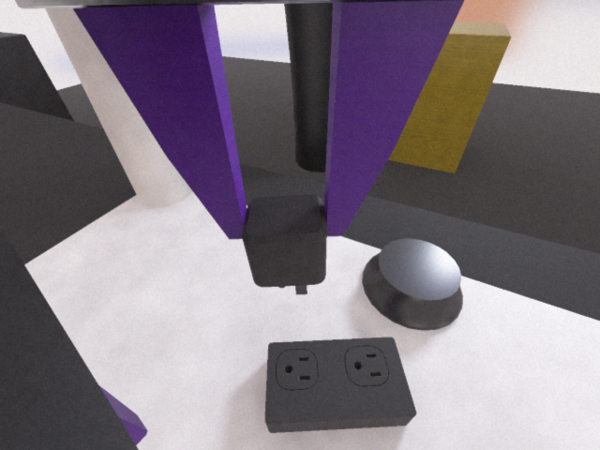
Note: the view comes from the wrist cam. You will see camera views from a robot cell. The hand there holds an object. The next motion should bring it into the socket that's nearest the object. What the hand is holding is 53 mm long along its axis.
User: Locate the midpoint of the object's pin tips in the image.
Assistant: (292, 284)
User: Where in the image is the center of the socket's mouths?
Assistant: (296, 368)
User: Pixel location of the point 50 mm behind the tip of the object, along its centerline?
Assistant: (284, 218)
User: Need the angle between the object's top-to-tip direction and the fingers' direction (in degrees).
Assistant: 3°
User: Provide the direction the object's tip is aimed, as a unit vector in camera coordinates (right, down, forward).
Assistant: [0.05, 0.74, 0.67]
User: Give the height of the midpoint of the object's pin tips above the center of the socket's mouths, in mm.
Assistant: 77.9 mm
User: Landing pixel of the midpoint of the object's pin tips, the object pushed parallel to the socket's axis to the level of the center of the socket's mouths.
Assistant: (295, 346)
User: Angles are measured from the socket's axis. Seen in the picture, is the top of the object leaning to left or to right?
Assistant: left
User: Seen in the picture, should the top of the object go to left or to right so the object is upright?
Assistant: right
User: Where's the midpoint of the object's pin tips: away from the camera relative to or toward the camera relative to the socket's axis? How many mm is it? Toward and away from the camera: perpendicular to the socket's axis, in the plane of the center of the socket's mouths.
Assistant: away, 15.9 mm
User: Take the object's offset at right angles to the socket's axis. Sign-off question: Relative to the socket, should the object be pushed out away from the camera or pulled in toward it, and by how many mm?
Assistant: In toward the camera, 15.9 mm
